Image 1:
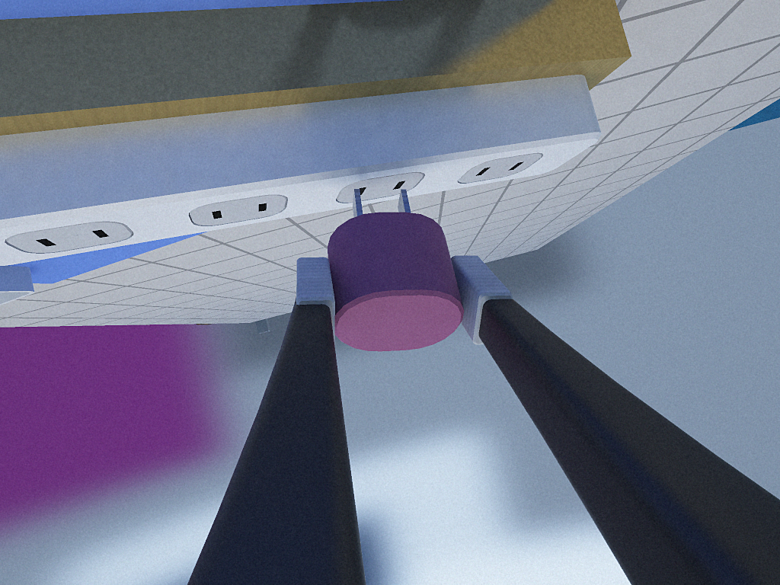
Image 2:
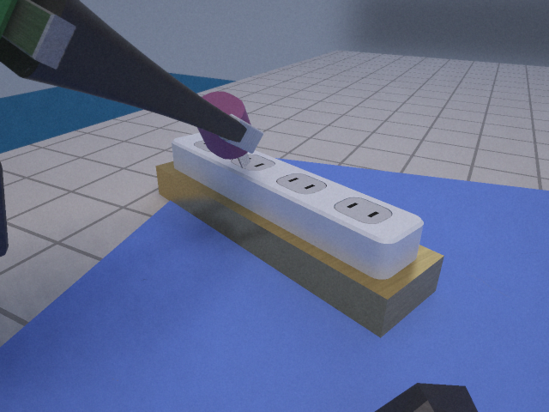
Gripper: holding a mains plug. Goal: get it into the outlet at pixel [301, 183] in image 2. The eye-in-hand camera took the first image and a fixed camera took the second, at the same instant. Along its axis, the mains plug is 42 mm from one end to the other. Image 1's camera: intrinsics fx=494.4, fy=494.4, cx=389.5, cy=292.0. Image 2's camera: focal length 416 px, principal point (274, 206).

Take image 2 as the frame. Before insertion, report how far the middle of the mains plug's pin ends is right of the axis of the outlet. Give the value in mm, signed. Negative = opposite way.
-36.3
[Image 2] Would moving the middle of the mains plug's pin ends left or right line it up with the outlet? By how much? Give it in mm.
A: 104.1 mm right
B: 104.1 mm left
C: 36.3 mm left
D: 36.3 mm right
D
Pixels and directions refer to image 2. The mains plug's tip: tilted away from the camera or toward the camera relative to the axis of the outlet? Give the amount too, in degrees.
Away, 30.3°
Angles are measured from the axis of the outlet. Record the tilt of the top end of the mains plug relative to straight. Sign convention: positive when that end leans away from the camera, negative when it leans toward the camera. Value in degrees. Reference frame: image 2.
-30.3°
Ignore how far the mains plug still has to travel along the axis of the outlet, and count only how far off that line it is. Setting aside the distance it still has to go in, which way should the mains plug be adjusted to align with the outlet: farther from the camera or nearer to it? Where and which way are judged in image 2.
Nearer
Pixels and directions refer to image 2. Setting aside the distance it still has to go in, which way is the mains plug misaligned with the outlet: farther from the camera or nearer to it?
Farther
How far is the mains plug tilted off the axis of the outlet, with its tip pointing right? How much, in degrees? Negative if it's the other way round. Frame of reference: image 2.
12.0
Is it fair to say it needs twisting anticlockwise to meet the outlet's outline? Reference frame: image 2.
No
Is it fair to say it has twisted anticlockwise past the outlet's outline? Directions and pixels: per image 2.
Yes
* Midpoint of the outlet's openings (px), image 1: (240, 211)
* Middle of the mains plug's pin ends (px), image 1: (378, 196)
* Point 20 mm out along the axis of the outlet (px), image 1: (255, 278)
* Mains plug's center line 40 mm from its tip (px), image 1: (398, 317)
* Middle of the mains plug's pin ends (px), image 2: (238, 160)
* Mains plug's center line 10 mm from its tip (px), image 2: (234, 149)
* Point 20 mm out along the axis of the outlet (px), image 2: (303, 149)
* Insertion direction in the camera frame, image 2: [-0.02, 0.89, 0.46]
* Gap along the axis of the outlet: 7.1 mm
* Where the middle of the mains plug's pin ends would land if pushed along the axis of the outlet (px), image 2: (239, 171)
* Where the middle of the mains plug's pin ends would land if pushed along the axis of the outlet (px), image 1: (372, 172)
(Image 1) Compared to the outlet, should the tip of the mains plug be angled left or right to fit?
Left.
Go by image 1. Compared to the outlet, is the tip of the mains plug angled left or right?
Right.
